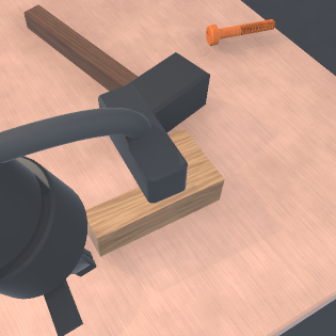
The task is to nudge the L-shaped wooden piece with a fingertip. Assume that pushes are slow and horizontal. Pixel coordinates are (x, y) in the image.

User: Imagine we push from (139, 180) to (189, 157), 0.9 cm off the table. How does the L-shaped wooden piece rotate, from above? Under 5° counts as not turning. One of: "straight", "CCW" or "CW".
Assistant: CW
